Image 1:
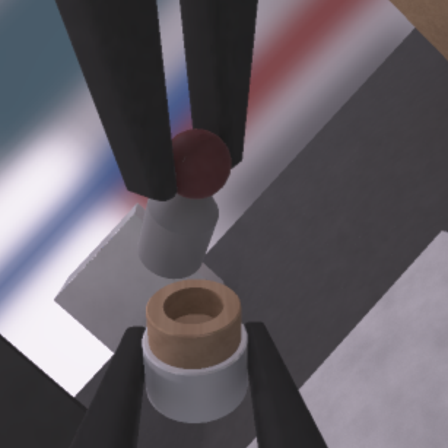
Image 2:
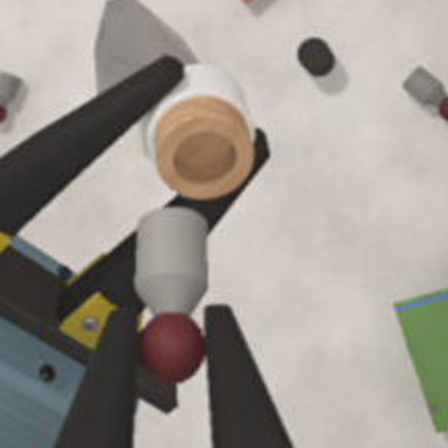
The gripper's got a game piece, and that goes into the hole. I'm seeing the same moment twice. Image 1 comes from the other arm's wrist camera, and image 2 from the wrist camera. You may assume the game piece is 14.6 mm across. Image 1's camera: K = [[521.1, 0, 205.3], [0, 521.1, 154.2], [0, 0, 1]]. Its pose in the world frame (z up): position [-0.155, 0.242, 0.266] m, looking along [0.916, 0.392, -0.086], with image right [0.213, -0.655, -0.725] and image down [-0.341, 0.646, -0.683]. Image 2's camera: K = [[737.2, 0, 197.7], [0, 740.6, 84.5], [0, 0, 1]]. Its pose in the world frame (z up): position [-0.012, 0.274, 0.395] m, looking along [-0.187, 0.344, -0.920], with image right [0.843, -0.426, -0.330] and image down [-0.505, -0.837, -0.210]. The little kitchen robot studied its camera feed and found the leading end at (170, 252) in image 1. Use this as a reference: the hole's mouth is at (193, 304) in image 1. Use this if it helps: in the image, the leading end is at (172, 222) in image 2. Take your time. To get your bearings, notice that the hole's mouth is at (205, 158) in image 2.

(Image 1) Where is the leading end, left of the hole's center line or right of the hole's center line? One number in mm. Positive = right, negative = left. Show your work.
Leading end at (170, 252), hole at (193, 304)
Gap along the axis ≈ 19.5 mm
Pushed straight in, it lands at (175, 327)
Its miss has a component of 19.5 px left
Scale that way ≈ 4.22 px/mm
Offset = 19.5 / 4.22 = 4.6 mm
Answer: -4.6
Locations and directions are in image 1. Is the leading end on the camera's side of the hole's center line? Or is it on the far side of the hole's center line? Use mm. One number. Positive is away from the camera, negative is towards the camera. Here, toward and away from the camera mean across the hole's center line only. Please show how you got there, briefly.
Image 1: leading end at (170, 252), hole at (193, 304)
Image 2: leading end at (172, 222), hole at (205, 158)
Let g be the gap along the axis, d the offset away from image 1's camera, and s the offset to the right in image 1
s ≈ -4.6 mm
In image 1 it looks 11.2 mm out along the axis: 0.82 g + 0.58 d + 0.01 s = 11.2
In image 2 it looks 12.0 mm out along the axis: 0.54 g - 0.54 d + 0.64 s = 12.0
Solving: g = 19.5 mm, d = -8.2 mm
Answer: -8.2
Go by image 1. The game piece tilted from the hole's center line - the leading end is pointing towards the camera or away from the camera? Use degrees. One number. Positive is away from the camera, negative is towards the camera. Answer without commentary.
21
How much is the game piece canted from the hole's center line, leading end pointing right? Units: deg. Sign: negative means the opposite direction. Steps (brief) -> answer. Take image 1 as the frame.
Leading end at (170, 252)
30 mm back along its center line: (201, 148)
If it were straight, that would be at (162, 119)
The difference has a component of 36.4 px right
At about 5.27 px/mm, that's 36.4 / 5.27 = 6.9 mm
Its rear end leans asin(6.9 / 30) = 13° that way, so its leading end points left
Answer: -13
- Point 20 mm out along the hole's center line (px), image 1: (190, 231)
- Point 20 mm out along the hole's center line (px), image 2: (214, 210)
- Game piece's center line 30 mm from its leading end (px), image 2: (171, 368)
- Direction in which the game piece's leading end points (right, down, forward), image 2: [-0.02, -0.78, 0.62]
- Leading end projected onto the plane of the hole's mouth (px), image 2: (167, 171)
